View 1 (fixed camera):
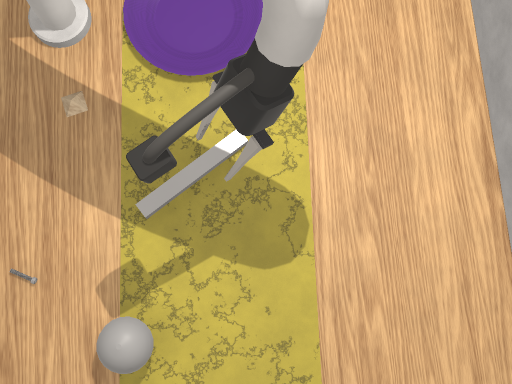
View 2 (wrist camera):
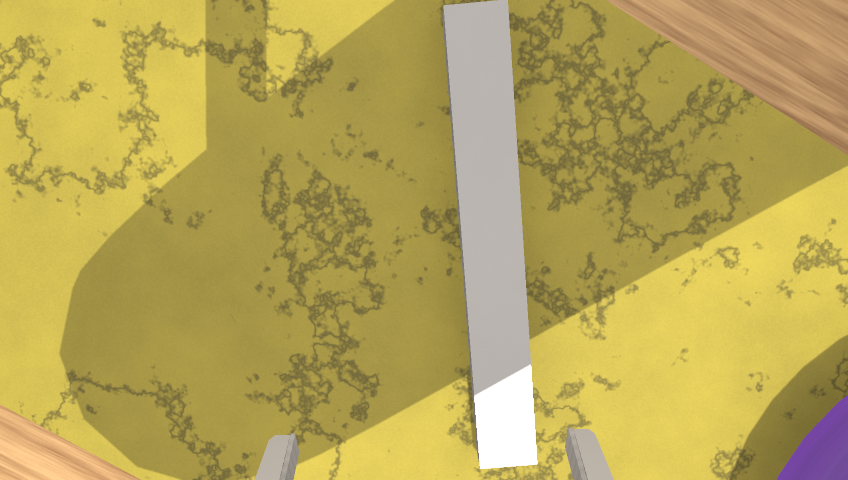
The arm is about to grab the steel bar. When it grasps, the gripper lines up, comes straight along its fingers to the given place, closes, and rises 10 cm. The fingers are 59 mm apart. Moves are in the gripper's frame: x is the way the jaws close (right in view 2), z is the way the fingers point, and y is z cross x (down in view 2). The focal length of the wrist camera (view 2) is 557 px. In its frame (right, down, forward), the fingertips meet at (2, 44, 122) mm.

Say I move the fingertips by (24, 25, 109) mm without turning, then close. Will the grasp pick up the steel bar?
Yes.

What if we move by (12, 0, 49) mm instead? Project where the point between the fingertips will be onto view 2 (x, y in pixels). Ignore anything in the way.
(468, 297)

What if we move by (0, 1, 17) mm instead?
(430, 383)

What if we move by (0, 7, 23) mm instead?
(430, 382)

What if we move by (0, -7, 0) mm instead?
(431, 418)

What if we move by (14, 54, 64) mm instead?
(467, 387)

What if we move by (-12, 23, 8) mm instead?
(386, 472)

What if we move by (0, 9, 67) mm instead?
(428, 285)

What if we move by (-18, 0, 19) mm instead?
(355, 376)
